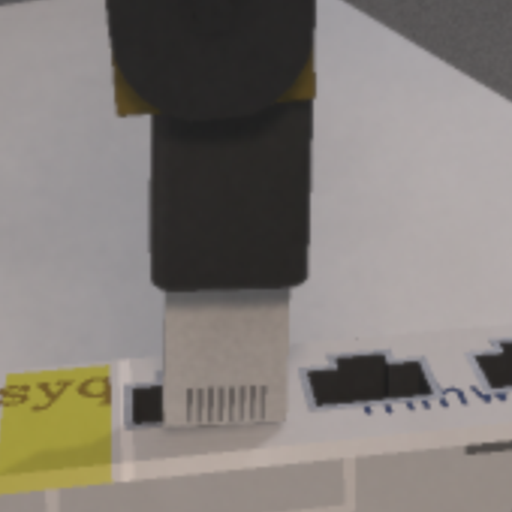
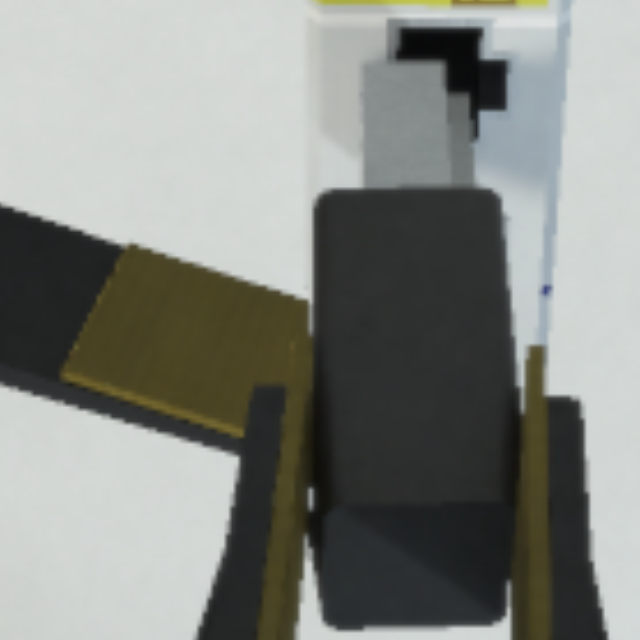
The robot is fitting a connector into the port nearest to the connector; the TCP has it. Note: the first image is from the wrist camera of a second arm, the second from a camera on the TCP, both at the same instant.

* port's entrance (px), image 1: (193, 400)
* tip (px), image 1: (223, 409)
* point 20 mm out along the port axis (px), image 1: (187, 210)
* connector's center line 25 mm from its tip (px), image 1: (228, 161)
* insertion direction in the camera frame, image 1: [0.00, 0.98, 0.19]
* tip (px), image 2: (400, 114)
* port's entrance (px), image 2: (438, 84)
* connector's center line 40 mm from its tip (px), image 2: (416, 536)
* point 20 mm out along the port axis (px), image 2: (438, 261)
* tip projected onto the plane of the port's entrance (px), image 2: (400, 110)
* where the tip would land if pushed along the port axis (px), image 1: (223, 414)
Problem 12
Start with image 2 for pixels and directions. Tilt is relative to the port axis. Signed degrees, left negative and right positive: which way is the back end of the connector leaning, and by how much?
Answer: +2°
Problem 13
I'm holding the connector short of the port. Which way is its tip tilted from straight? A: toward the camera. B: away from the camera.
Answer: A
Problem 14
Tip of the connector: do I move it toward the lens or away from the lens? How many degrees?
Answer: Away from the lens, 3°
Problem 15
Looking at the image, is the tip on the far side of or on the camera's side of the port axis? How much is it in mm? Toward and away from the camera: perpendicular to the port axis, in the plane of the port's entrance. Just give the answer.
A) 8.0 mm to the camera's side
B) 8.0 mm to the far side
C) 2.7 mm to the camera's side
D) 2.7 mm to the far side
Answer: D
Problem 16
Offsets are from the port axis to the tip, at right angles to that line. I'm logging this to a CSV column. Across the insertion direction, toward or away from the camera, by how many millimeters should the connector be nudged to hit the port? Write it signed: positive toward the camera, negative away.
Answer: 2.7
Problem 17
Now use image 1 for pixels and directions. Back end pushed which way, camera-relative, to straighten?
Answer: Toward the camera.
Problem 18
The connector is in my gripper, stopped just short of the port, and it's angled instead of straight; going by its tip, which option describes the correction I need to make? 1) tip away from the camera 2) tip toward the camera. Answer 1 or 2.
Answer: 1
